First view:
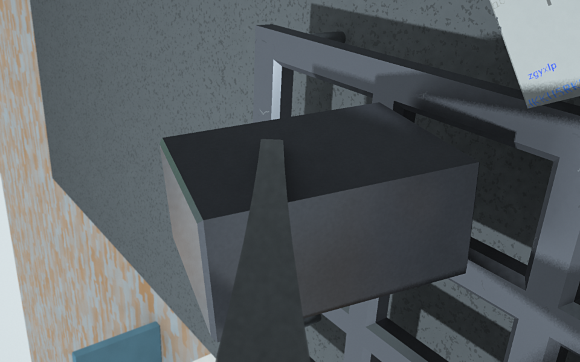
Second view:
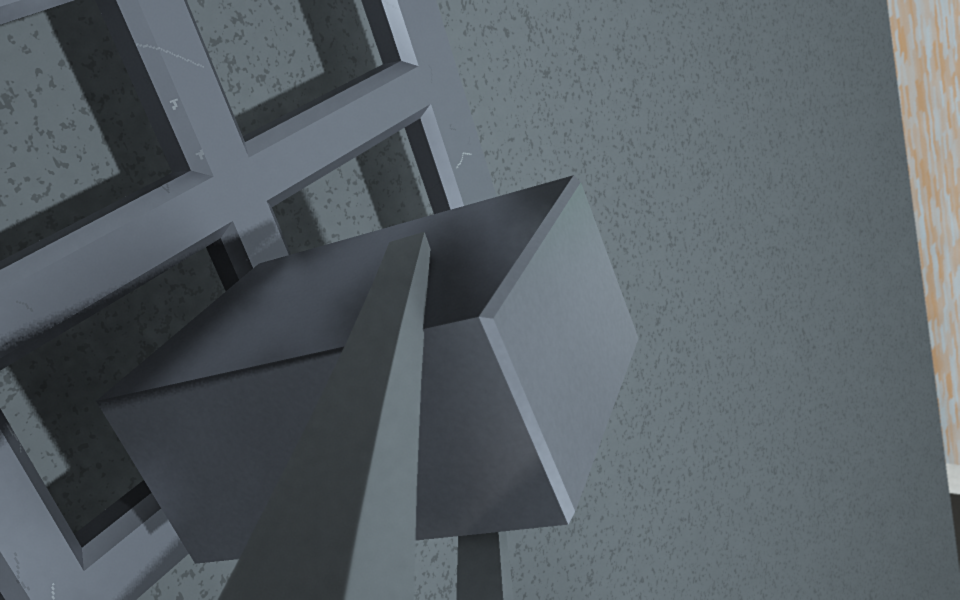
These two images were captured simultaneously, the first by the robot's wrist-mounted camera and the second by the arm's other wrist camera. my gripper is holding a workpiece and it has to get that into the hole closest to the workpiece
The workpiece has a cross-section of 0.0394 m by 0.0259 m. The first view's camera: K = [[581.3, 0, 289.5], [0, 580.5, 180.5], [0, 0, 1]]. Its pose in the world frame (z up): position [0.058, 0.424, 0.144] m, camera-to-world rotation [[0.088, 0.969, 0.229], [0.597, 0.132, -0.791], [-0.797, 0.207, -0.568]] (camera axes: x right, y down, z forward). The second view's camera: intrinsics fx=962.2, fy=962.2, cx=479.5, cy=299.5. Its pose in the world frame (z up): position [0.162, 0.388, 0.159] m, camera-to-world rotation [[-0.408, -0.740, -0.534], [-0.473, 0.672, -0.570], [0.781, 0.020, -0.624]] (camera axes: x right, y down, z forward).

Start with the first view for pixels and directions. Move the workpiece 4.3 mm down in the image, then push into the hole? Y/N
No. Swing the workpiece's back end 4.8 degrees down in the image and 16.5 degrees towards the camera, pivoting on its leading end. Then make that move, and slide it straight in.
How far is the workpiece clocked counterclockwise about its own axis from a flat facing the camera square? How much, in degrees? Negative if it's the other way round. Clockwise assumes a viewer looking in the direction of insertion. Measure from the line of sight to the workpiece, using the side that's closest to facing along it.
-30.6
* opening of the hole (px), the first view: (455, 188)
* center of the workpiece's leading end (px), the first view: (422, 180)
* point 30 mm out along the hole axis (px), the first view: (364, 219)
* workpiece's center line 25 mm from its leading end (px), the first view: (322, 201)
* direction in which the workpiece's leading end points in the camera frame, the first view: [0.93, -0.19, 0.30]
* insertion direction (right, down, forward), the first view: [0.80, -0.21, 0.57]
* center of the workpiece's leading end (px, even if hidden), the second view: (224, 401)
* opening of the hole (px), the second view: (163, 384)
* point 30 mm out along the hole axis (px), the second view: (297, 402)
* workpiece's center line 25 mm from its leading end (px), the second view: (366, 373)
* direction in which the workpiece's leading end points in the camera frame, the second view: [-0.87, 0.20, 0.44]
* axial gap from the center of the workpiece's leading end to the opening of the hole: 9.7 mm
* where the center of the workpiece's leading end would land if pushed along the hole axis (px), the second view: (185, 396)
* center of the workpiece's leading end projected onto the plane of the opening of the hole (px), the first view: (449, 171)
